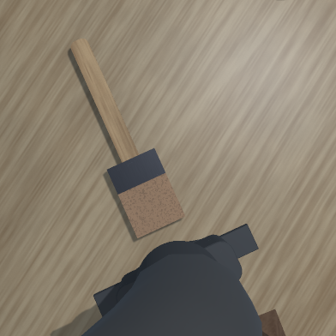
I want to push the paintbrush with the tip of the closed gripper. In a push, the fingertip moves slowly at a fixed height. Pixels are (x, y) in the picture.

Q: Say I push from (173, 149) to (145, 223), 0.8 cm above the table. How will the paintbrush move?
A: It slides, and turns clockwise by about 20° (seen from above).
